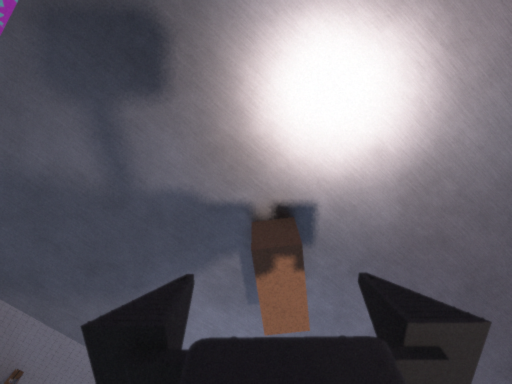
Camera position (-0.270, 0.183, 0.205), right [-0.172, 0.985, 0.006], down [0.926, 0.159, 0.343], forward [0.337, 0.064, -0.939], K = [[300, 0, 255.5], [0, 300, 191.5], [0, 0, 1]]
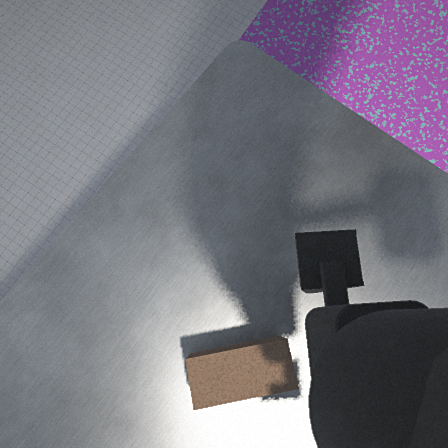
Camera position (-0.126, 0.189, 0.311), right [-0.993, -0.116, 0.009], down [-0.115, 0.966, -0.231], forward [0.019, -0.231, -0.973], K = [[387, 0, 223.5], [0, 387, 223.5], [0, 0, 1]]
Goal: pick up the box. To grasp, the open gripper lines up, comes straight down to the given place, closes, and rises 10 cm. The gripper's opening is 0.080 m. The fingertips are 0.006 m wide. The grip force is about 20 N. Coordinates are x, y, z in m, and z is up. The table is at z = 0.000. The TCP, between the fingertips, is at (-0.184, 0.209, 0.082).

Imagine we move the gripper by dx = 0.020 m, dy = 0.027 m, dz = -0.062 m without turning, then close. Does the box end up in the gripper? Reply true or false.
true

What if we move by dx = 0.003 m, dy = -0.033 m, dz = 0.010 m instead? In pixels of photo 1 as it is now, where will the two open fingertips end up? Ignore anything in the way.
(116, 287) and (293, 285)

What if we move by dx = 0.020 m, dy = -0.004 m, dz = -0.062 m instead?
(201, 247) and (315, 246)

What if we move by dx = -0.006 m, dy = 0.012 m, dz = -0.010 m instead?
(223, 259) and (378, 257)

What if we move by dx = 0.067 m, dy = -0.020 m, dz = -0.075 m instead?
(178, 286) and (279, 285)

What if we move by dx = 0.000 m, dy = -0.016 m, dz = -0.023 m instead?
(173, 249) and (317, 247)

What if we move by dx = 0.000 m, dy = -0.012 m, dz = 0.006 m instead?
(165, 282) and (337, 280)

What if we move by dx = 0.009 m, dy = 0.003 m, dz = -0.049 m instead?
(211, 244) and (334, 243)

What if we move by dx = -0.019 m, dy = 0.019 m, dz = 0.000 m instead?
(238, 250) and (408, 248)
